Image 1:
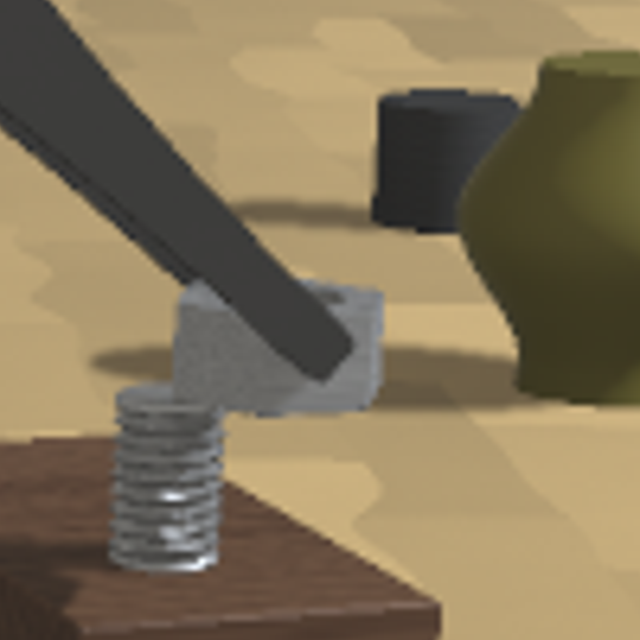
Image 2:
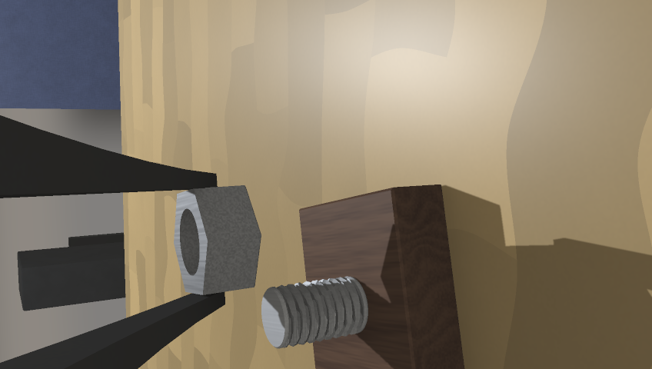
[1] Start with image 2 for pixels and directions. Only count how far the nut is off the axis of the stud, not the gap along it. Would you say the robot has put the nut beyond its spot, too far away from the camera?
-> Yes
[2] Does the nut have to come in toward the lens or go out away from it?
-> in
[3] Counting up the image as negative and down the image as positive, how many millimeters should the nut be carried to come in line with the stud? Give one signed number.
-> +16.2 mm
